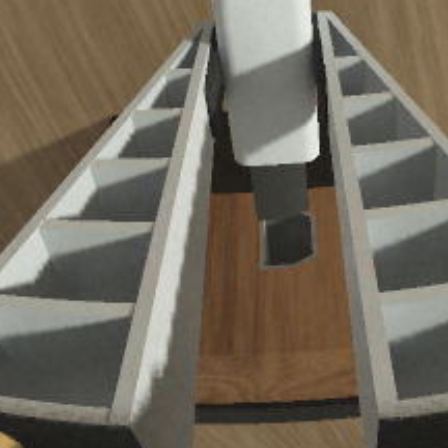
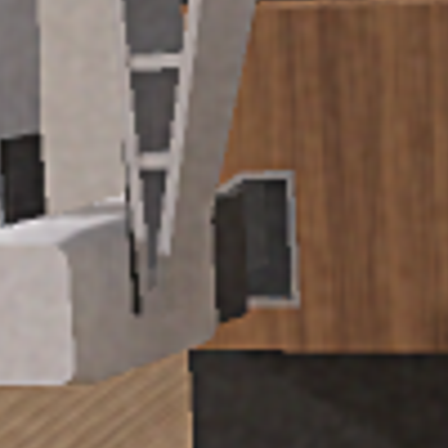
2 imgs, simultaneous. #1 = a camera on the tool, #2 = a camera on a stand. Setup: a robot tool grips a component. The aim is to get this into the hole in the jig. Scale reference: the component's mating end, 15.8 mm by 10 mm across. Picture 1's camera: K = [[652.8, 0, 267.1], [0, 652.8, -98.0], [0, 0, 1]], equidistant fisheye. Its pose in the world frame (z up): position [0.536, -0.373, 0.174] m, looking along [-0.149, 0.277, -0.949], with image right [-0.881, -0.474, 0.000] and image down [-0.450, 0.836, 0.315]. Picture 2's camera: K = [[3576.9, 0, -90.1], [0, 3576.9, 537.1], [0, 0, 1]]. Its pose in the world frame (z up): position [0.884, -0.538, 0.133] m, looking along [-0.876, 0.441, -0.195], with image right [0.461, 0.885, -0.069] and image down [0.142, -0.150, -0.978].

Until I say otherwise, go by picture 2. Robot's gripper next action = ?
It's lined up and straight, so push it straight in.
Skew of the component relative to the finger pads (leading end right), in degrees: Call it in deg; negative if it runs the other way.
0
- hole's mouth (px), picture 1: (287, 236)
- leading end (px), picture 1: (282, 192)
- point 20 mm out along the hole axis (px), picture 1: (280, 169)
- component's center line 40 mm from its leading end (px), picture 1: (265, 22)
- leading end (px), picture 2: (212, 252)
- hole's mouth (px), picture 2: (254, 239)
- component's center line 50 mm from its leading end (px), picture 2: (36, 309)
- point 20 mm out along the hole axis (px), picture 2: (191, 259)
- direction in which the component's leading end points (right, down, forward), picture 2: [0.49, -0.20, 0.85]
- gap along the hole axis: 13.6 mm
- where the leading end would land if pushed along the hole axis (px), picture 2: (254, 239)
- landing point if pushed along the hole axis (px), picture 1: (287, 236)
